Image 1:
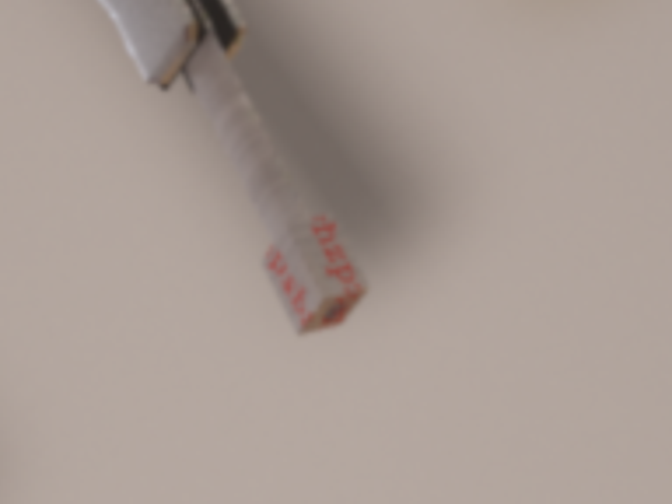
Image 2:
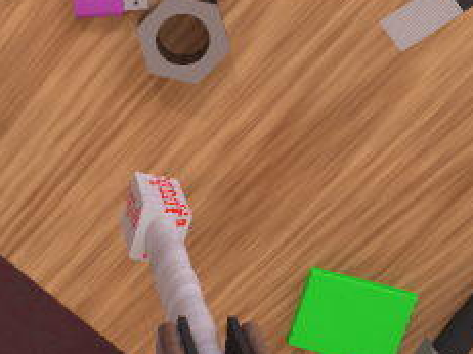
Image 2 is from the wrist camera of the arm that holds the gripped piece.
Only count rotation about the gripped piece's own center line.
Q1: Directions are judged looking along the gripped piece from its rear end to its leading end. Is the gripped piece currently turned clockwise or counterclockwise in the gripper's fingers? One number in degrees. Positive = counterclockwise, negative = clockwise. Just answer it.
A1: -13
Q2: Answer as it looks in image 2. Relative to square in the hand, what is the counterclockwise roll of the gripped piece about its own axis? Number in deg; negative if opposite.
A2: -13
